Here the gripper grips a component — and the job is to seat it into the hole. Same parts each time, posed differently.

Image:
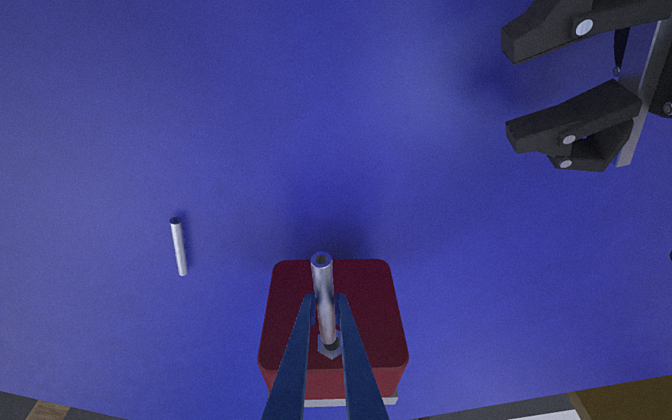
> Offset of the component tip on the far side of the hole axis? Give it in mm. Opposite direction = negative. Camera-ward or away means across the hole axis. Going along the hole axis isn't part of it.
-0.2
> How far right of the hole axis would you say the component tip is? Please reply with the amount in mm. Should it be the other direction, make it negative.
-1.7
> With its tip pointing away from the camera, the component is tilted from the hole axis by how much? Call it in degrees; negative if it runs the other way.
0

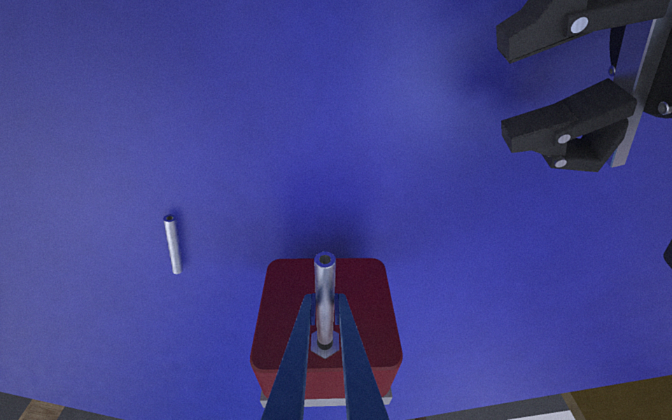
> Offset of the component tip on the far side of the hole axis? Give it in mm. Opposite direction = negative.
0.0
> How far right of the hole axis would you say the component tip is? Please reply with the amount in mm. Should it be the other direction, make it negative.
0.0
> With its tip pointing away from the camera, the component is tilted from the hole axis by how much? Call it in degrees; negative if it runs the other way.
0

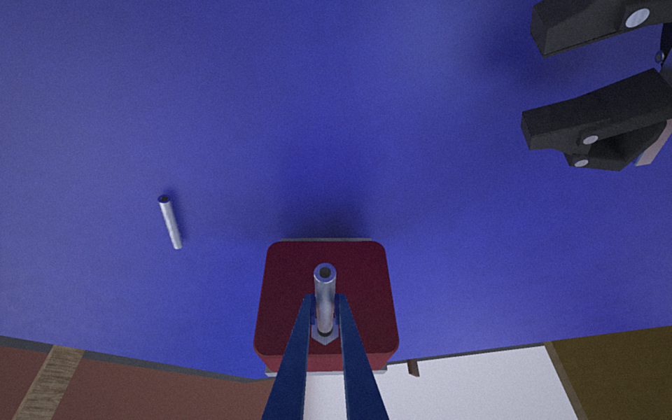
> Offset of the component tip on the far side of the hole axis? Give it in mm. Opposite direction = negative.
0.0
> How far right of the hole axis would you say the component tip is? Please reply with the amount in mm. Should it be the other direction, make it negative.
0.0
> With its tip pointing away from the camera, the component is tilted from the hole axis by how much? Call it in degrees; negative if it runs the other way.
0

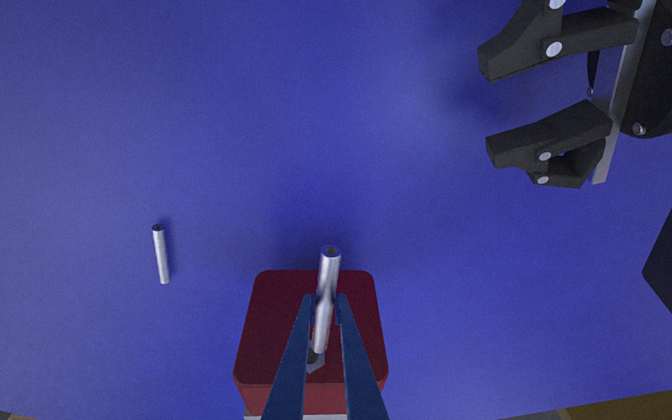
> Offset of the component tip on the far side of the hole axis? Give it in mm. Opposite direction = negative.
0.2
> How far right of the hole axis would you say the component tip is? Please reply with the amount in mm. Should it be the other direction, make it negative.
4.9
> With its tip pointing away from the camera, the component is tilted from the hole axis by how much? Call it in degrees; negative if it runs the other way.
-6

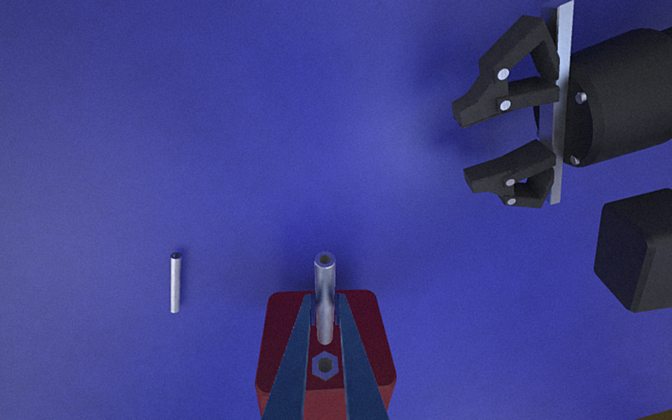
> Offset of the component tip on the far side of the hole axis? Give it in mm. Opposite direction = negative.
-1.6
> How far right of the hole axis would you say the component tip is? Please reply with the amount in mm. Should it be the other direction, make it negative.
-0.9
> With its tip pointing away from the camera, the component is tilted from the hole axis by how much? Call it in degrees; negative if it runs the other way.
10
